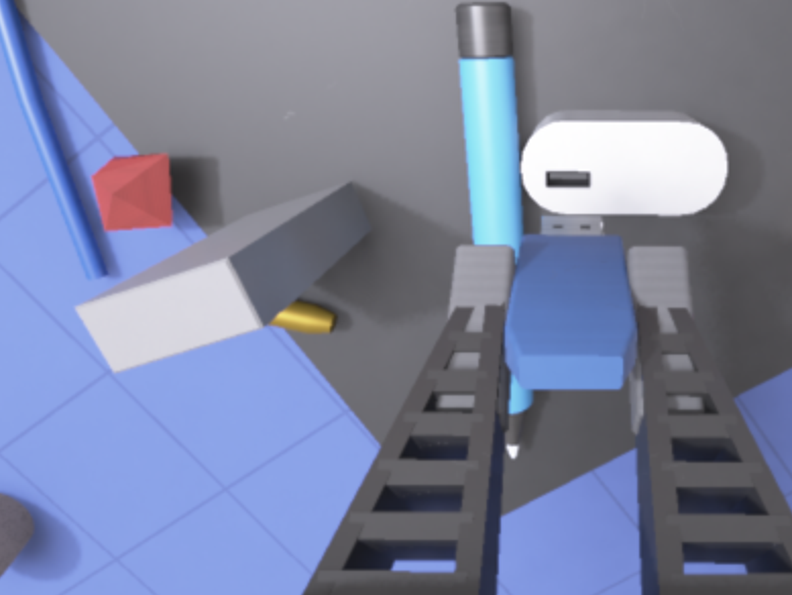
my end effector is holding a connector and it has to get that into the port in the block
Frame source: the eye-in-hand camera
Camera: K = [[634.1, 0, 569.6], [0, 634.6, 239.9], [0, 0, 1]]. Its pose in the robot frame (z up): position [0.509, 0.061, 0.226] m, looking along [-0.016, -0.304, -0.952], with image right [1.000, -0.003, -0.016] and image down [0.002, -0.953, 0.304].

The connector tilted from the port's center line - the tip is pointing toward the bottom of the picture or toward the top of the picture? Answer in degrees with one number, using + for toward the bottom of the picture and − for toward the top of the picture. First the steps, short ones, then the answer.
Tip at x=571, y=225
30 mm back along its center line: x=571, y=301
If it were straight, that would be at x=569, y=279
The difference has a component of 22.4 px toward the bottom of the picture
At about 5.85 px/mm, that's 22.4 / 5.85 = 3.8 mm
Its back end leans asin(3.8 / 30) = 7° that way, so its tip points toward the top of the picture
=> -7

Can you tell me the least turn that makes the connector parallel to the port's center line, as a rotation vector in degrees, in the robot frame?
[-7, -1, 0]

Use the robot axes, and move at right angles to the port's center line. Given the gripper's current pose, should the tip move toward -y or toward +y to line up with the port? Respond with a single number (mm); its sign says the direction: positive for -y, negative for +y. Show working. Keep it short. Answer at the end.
Move to the right ≈ -1.5 mm, along [1.00, 0.00, 0.00]
Move toward the bottom of the picture ≈ -0.2 mm, along [0.00, -1.00, 0.00]
y: -1.5 × 0.0 + -0.2 × -1.0 = 0.2 mm
=> -0.2

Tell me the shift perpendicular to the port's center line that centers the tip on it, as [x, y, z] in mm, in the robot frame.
[-1.5, 0.2, 0.0]

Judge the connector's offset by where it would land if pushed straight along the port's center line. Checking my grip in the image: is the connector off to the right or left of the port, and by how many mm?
Right, 1.5 mm
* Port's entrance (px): x=568, y=179
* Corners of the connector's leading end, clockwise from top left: x=541, y=215, x=601, y=215, x=600, y=235, x=542, y=235
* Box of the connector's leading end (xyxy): [541, 215, 601, 235]
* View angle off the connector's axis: 24°
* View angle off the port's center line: 12°
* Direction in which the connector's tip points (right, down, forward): [0.01, -0.42, 0.91]
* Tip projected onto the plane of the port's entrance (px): x=573, y=180
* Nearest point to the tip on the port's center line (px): x=564, y=224
